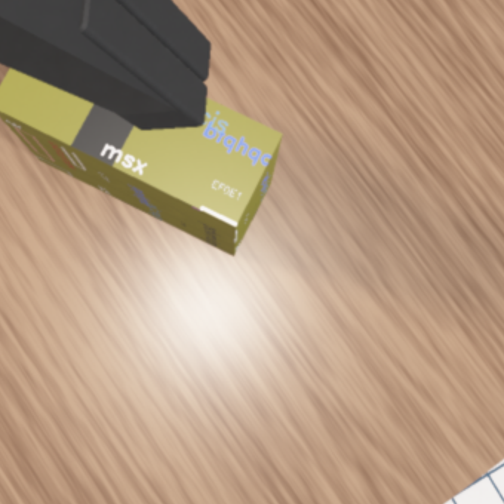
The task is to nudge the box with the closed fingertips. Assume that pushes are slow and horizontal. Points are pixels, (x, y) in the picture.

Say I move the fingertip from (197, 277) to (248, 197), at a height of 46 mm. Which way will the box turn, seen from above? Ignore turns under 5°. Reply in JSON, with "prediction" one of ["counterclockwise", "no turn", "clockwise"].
{"prediction": "counterclockwise"}
